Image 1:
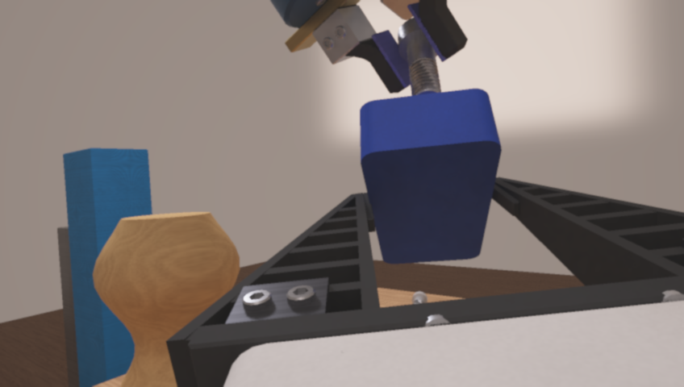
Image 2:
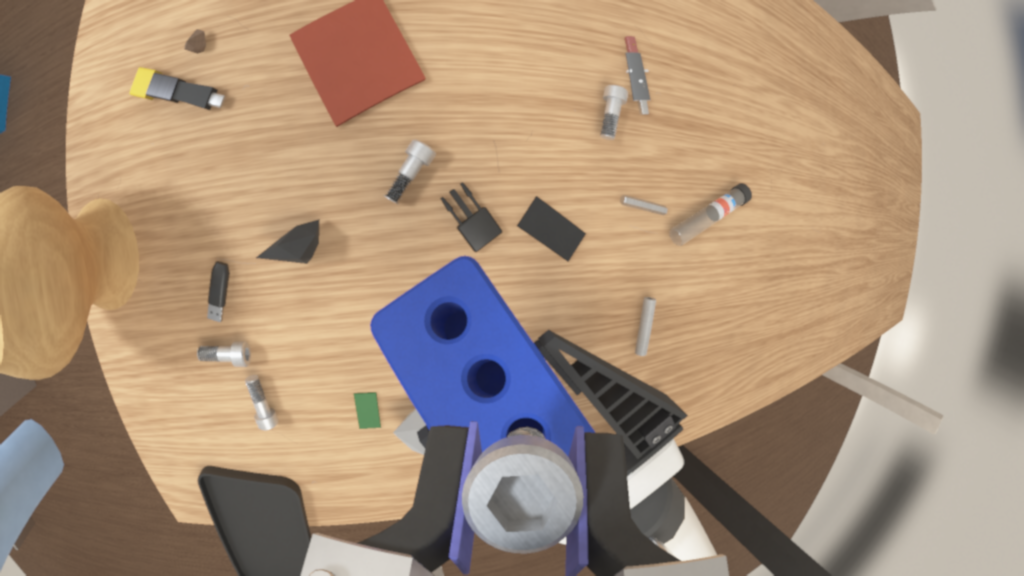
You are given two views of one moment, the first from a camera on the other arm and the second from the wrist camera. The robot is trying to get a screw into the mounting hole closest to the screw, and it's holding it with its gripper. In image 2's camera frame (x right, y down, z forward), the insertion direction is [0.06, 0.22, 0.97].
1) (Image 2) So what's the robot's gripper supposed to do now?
It's lined up and straight, so push it straight in.
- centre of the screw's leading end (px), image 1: (427, 101)
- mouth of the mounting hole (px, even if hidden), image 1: (432, 137)
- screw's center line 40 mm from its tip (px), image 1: (418, 35)
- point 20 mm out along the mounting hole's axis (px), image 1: (426, 98)
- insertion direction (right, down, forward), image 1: [-0.01, 0.84, -0.54]
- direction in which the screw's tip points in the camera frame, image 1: [-0.01, 0.84, -0.54]
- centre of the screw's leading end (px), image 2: (525, 449)
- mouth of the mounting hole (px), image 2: (525, 437)
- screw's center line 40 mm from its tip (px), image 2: (522, 500)
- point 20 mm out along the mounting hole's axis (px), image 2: (525, 450)
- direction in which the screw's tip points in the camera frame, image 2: [0.06, 0.21, 0.98]
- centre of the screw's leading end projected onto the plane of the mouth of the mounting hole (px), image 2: (526, 437)
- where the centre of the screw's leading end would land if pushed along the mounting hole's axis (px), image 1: (432, 137)
